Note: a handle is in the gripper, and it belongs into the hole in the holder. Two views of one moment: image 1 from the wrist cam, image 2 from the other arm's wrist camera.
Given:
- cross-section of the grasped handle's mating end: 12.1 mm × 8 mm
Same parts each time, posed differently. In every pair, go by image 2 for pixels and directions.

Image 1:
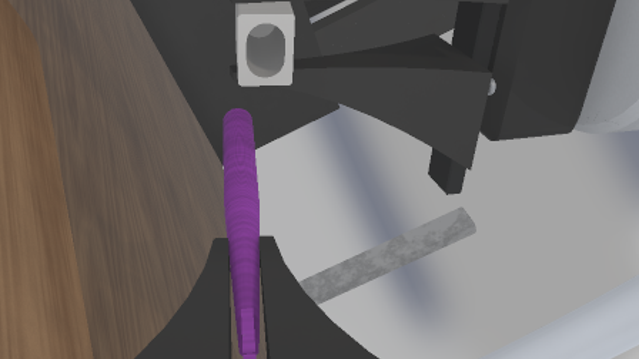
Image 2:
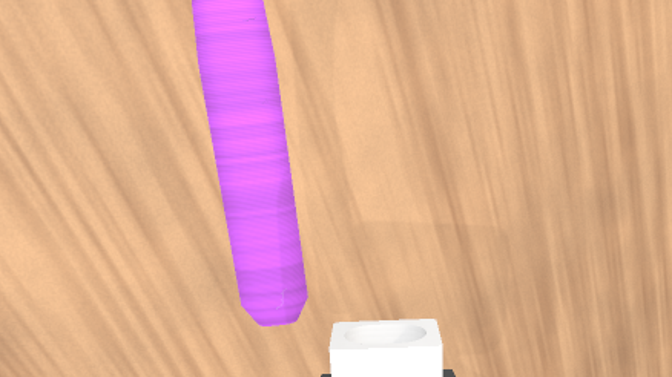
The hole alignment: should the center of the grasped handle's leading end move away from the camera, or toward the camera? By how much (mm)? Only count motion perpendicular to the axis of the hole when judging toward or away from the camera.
toward, 9.1 mm

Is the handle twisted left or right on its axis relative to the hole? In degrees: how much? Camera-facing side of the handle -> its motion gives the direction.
right, 2 deg

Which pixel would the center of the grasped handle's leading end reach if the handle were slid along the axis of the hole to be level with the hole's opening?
(278, 324)

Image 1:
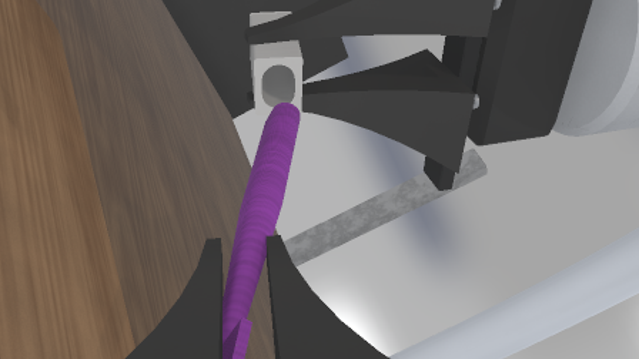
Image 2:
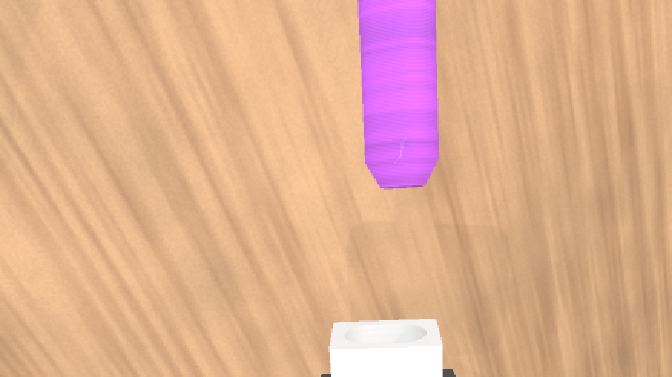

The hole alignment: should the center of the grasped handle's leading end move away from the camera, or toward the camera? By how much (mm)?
toward, 0.2 mm

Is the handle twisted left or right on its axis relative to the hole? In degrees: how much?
left, 27 deg

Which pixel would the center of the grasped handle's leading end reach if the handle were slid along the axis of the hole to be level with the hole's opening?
(406, 332)

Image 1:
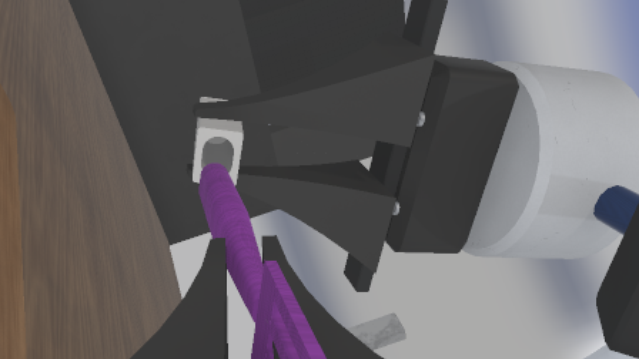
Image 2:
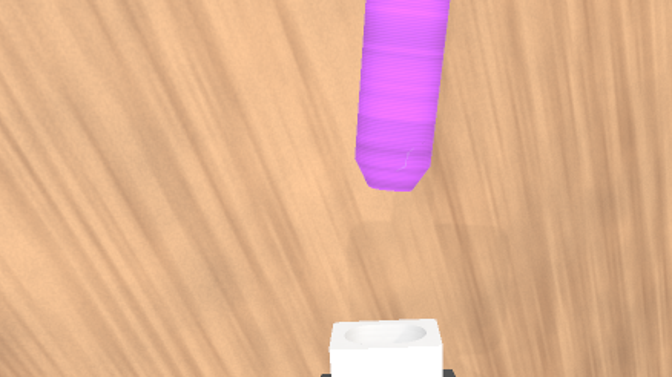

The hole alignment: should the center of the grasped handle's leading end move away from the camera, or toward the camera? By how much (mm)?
toward, 1.9 mm

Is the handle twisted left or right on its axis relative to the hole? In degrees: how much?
right, 1 deg

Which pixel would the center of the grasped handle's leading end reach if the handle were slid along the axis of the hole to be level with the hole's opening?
(394, 329)
